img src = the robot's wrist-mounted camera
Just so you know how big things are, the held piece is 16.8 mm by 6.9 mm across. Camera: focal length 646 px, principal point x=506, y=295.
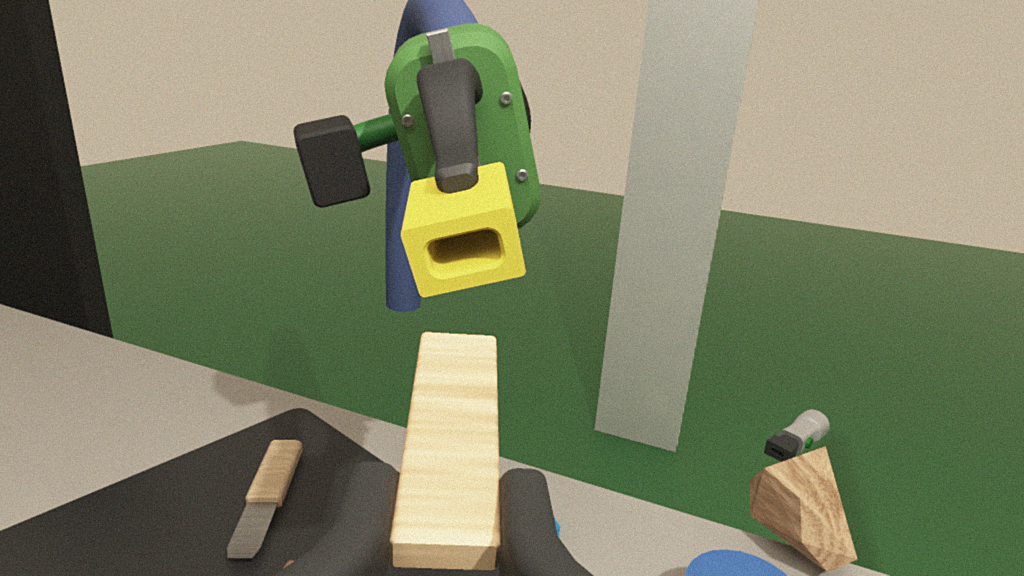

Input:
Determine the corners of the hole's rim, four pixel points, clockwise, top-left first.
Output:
x=424, y=244, x=495, y=228, x=503, y=262, x=434, y=277
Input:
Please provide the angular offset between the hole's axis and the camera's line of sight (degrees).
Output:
25.3
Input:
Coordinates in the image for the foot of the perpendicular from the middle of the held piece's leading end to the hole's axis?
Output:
x=465, y=340
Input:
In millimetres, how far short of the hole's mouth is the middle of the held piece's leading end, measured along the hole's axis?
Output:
46 mm
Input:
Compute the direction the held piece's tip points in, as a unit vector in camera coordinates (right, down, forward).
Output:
[-0.03, -0.50, 0.86]
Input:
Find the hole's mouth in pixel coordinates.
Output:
x=464, y=253
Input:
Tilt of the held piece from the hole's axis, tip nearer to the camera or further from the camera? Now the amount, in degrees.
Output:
1.1° nearer
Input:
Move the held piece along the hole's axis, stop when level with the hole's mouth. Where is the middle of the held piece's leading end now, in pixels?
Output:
x=459, y=257
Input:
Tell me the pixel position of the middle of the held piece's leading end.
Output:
x=458, y=345
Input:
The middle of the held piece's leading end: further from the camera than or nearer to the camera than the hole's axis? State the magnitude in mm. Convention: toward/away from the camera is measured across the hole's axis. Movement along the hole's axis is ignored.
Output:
1 mm further
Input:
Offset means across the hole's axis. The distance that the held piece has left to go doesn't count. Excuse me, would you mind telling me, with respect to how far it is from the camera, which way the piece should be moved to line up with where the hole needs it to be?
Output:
Nearer the camera
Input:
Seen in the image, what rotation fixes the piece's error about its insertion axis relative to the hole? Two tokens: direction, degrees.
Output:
anticlockwise 16.8
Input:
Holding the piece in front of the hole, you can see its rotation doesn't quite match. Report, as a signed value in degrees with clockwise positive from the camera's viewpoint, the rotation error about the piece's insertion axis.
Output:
+16.8 degrees
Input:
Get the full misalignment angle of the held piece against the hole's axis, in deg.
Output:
2.2
